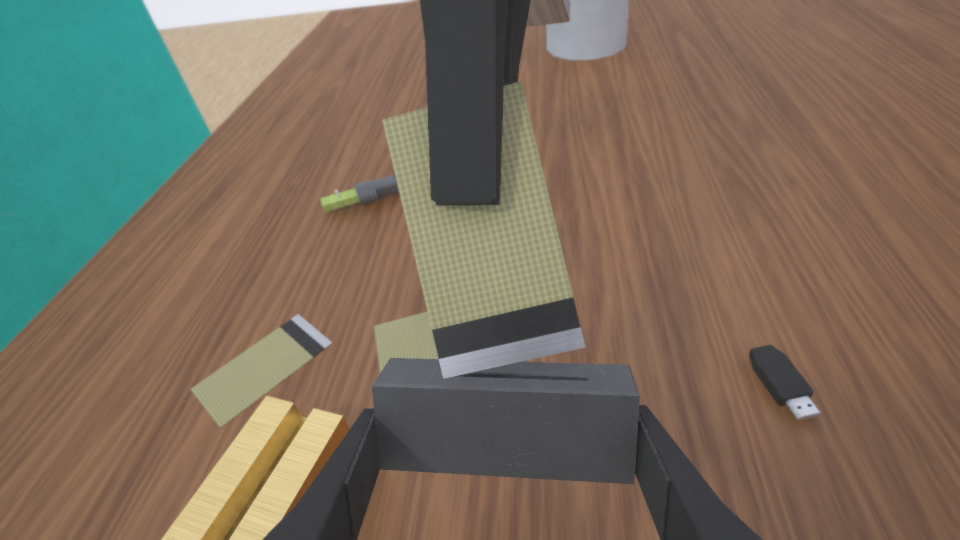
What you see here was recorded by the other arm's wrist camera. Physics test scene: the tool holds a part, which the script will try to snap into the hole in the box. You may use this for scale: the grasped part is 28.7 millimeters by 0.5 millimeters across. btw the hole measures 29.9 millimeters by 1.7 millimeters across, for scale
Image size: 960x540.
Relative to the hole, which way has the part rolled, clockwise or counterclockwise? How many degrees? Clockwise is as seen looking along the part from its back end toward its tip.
counterclockwise, 4°
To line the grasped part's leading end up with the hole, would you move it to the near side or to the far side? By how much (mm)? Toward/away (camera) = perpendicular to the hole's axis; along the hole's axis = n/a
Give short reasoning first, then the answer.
Tip at (513, 363), hole at (515, 375)
Gap along the axis ≈ 6.2 mm
Pushed straight in, it lands at (513, 391)
Its miss has a component of 15.2 px to the near side
Scale that way ≈ 2.39 px/mm
Offset = 15.2 / 2.39 = 6.4 mm
Answer: far side, 6.4 mm
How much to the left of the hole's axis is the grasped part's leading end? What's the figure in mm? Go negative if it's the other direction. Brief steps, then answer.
Tip at (513, 363), hole at (515, 375)
Gap along the axis ≈ 6.2 mm
Pushed straight in, it lands at (513, 391)
Its miss has a component of 2.2 px left
Scale that way ≈ 4.85 px/mm
Offset = 2.2 / 4.85 = 0.5 mm
Answer: 0.5
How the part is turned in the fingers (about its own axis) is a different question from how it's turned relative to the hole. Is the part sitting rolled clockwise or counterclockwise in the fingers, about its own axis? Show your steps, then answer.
Across its tip, its midline runs from (446, 377) to (581, 347)
Square in the fingers, that would run from (450, 374) to (581, 350)
So it's rolled about 12° counterclockwise
Answer: counterclockwise
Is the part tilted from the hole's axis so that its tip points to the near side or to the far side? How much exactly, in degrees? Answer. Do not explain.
near side, 17°
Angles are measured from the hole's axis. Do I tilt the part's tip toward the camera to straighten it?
No.
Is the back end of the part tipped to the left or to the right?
left
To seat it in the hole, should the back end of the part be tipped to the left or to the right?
right
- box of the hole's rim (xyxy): [445, 371, 587, 380]
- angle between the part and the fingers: 15°
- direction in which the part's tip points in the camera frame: [0.23, 0.97, -0.02]
